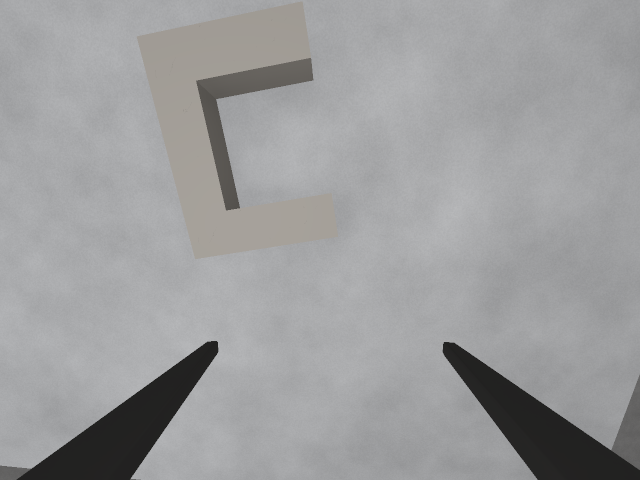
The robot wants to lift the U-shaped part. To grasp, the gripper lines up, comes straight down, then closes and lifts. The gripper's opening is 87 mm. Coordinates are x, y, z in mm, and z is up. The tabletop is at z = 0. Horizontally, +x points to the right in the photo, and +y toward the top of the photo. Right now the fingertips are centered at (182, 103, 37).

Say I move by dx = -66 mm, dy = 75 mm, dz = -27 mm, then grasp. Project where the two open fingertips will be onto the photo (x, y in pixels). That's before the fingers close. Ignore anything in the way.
(89, 158) and (278, 155)

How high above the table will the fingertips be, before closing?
11 mm

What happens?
It's held firmly, and lifts cleanly.

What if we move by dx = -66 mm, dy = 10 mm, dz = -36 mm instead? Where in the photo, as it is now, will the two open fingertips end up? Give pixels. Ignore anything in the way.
(127, 287) and (285, 286)

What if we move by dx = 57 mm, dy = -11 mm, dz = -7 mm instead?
(359, 361) and (568, 363)
